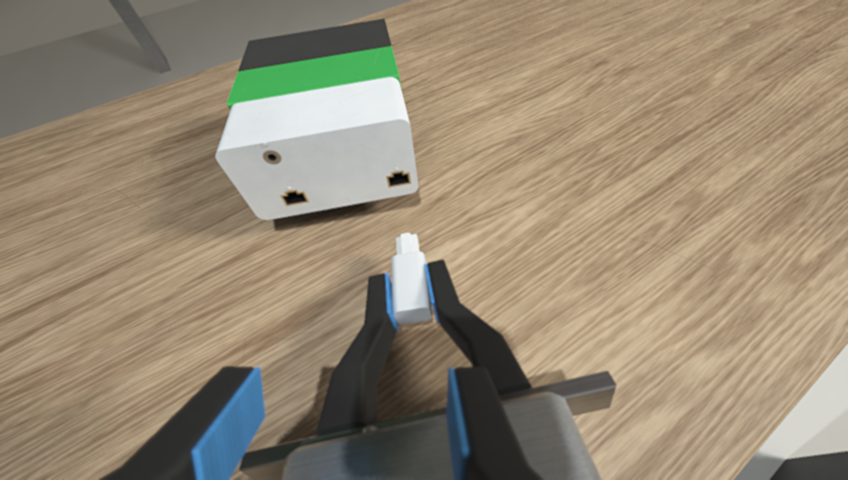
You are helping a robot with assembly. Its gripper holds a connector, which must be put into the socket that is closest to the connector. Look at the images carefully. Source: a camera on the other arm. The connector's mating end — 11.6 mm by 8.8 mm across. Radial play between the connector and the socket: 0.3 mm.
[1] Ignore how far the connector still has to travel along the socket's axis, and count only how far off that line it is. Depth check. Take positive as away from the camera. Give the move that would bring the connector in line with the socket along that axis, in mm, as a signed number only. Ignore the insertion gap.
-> -11.6

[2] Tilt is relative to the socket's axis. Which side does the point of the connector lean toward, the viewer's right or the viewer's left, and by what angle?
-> The viewer's right, 4°

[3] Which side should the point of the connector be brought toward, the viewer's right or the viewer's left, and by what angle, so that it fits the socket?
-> The viewer's left, 4°

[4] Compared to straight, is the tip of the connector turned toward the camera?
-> No
